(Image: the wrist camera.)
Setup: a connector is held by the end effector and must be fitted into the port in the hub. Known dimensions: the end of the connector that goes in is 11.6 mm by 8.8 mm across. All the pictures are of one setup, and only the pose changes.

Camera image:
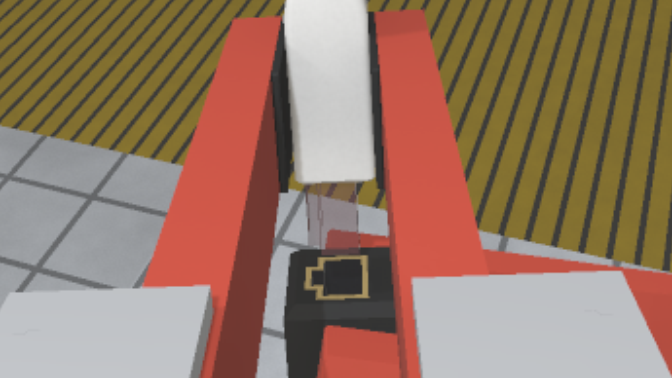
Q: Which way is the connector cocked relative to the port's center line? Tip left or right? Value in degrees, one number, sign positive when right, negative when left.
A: 0
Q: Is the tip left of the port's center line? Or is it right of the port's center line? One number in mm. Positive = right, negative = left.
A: 0.0
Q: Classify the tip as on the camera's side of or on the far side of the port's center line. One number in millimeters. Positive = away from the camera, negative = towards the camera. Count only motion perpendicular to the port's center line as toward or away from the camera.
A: 0.0
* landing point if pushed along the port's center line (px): (342, 276)

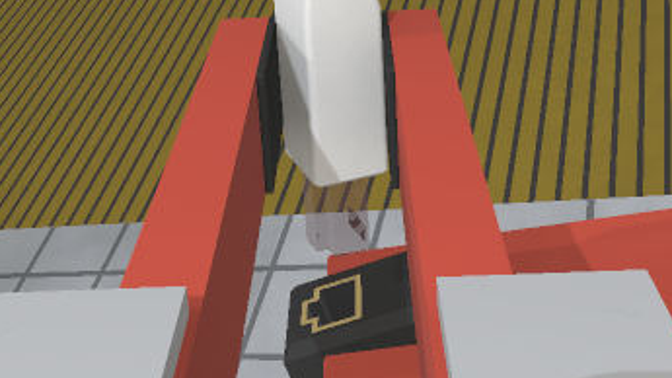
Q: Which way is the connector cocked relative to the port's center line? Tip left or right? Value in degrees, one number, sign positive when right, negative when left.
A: -17
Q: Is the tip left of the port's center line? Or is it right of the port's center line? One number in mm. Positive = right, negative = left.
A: 4.9
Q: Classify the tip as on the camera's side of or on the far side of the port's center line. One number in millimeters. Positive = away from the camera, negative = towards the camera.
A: 3.2
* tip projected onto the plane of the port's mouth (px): (358, 283)

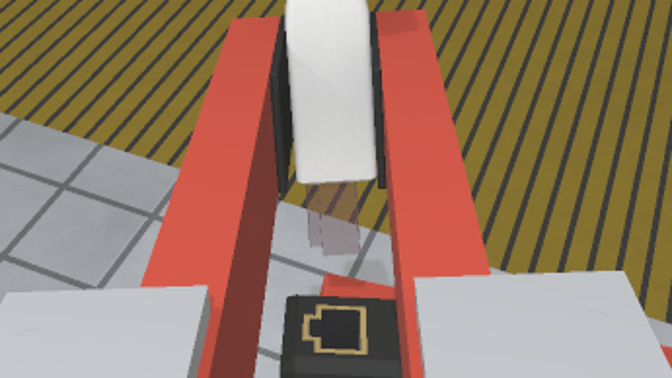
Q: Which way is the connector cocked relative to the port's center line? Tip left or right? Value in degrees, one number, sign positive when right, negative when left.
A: 5
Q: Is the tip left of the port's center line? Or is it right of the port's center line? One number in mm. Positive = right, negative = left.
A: -0.9
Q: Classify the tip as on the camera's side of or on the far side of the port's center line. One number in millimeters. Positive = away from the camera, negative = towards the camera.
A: 5.4
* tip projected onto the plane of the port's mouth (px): (337, 311)
